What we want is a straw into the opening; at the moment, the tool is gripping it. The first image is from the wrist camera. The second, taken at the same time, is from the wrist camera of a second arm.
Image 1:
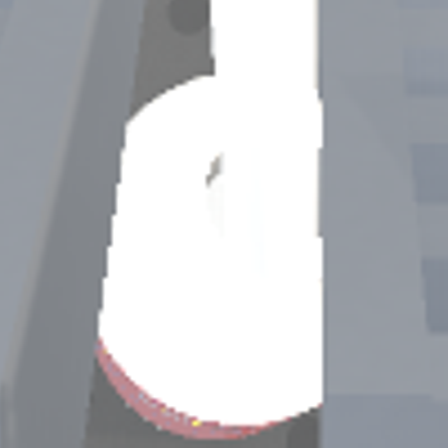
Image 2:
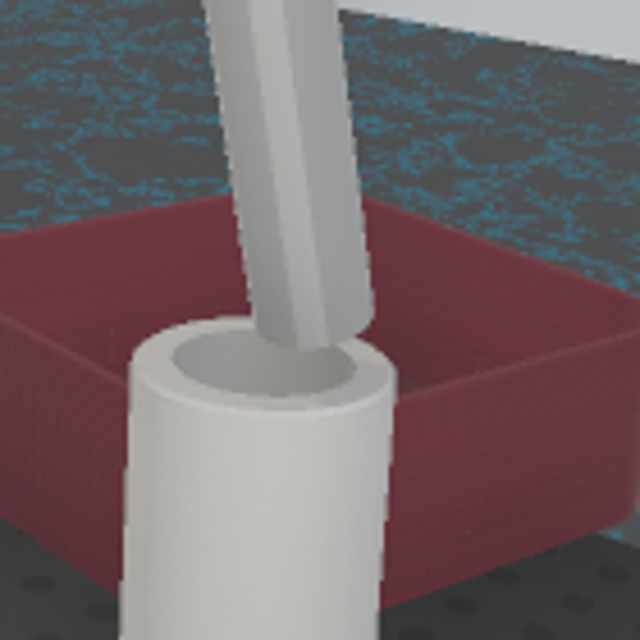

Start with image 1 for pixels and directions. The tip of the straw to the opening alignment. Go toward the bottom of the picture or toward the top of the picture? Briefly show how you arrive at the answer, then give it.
Tip at (271, 234), opening at (269, 191)
Gap along the axis ≈ 2.9 mm
Pushed straight in, it lands at (269, 237)
Its miss has a component of 45.5 px toward the bottom of the picture
Scale that way ≈ 10.37 px/mm
Offset = 45.5 / 10.37 = 4.4 mm
=> up
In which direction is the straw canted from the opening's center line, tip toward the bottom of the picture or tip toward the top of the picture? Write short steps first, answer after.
Tip at (271, 234)
30 mm back along its center line: (266, 100)
If it were straight, that would be at (292, 198)
The difference has a component of 99.5 px toward the top of the picture
At about 11.71 px/mm, that's 99.5 / 11.71 = 8.5 mm
Its top leans asin(8.5 / 30) = 16° that way, so its tip points toward the bottom of the picture
=> down
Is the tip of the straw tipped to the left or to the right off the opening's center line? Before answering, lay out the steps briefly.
Tip at (271, 234)
30 mm back along its center line: (266, 100)
If it were straight, that would be at (292, 198)
The difference has a component of 25.5 px to the left
At about 11.15 px/mm, that's 25.5 / 11.15 = 2.3 mm
Its top leans asin(2.3 / 30) = 4° that way, so its tip points to the right
=> right
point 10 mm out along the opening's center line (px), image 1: (276, 179)
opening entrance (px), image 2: (263, 361)
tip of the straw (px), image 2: (313, 314)
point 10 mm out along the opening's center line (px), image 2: (271, 230)
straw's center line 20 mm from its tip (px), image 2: (280, 73)
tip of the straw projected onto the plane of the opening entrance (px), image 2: (311, 351)
